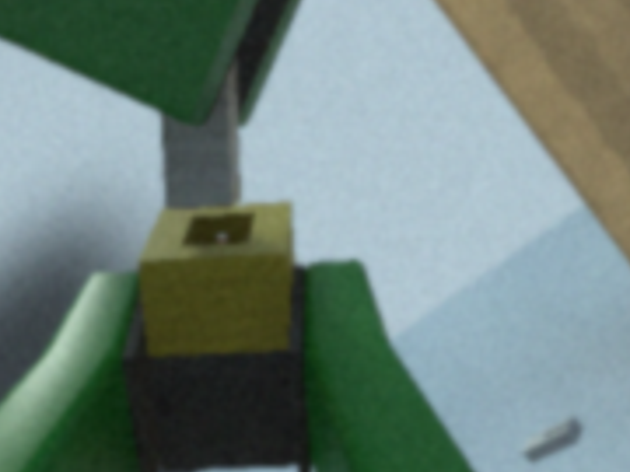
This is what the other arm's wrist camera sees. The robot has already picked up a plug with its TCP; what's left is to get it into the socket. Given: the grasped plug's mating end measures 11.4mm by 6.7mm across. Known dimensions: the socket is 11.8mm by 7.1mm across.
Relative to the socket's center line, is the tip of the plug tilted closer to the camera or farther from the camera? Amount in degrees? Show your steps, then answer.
If it were straight, the plug would be seen about 75° from end-on
It's seen about 87° from end-on
Its rear end leans 87 - 75 = 12° farther from the camera, so its tip points closer to the camera
Final answer: 12 degrees closer

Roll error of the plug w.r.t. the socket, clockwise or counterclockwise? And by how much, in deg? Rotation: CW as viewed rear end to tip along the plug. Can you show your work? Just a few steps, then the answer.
Across its tip, its midline runs from [173, 207] to [237, 204]
Matched to the socket, that would run from [173, 207] to [237, 204]
So it's rolled about 0°
Final answer: 0 degrees

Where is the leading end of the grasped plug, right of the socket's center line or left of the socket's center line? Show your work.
Tip at [205, 205], socket at [219, 229]
Gap along the axis ≈ 3.5 mm
Pushed straight in, it lands at [208, 238]
Its miss has a component of 11.9 px left
Scale that way ≈ 9.45 px/mm
Offset = 11.9 / 9.45 = 1.3 mm
Final answer: Left

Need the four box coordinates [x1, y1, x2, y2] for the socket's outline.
[180, 212, 255, 247]

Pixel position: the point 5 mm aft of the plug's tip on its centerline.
[202, 157]

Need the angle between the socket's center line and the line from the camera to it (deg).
74

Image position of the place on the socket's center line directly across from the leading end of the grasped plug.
[216, 197]
